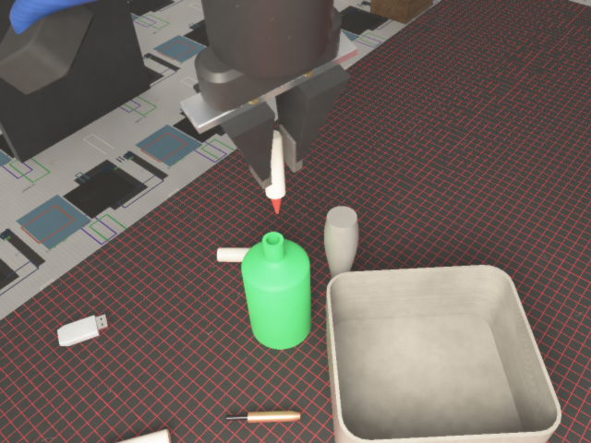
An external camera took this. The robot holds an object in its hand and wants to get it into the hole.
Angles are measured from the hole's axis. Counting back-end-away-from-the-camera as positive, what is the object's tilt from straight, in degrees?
7.6 degrees
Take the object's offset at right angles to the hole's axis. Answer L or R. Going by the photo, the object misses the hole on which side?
R
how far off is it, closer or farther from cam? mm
farther, 2 mm
